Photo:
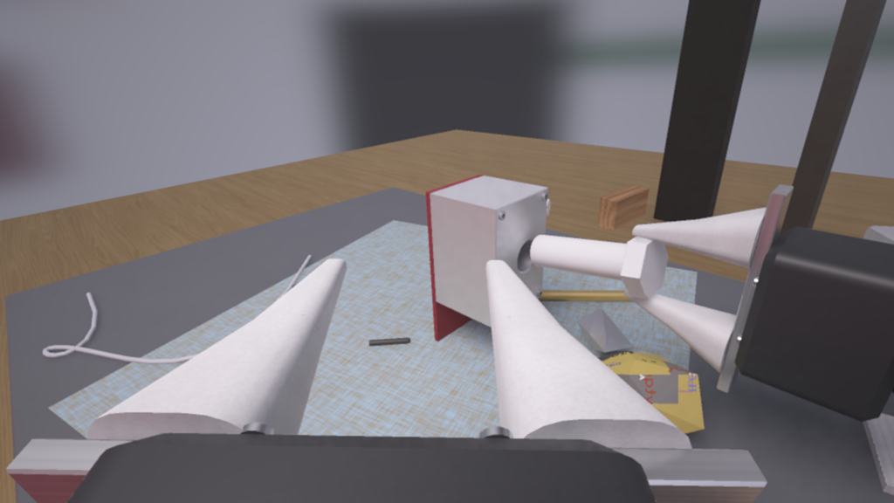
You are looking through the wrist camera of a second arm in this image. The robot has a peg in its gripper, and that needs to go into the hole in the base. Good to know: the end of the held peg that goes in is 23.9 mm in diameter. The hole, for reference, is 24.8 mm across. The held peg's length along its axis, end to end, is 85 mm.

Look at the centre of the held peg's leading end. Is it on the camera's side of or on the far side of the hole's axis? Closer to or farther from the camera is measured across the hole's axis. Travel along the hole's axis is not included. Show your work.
Tip at (540, 250), hole at (527, 256)
Gap along the axis ≈ 6.7 mm
Pushed straight in, it lands at (532, 248)
Its miss has a component of 2.3 px away from the camera
Scale that way ≈ 0.66 px/mm
Offset = 2.3 / 0.66 = 3.5 mm
Answer: Far side

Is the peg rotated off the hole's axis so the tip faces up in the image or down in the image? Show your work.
Tip at (540, 250)
50 mm back along its center line: (601, 259)
If it were straight, that would be at (603, 269)
The difference has a component of 9.1 px up in the image
At about 1.49 px/mm, that's 9.1 / 1.49 = 6.1 mm
Its rear end leans asin(6.1 / 50) = 7° that way, so its tip points down in the image
Answer: Down

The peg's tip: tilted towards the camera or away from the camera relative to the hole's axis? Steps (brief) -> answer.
If it were straight, the peg would be seen about 62° from end-on
It's seen about 55° from end-on
Its rear end leans 62 - 55 = 7° towards the camera, so its tip points away from the camera
Answer: Away

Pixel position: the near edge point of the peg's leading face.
(530, 247)

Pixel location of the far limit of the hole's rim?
(535, 258)

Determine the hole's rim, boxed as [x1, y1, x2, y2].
[518, 240, 536, 272]

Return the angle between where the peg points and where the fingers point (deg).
10°

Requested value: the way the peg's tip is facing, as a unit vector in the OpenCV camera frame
[-0.66, -0.11, 0.74]

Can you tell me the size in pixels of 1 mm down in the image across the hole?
1.3
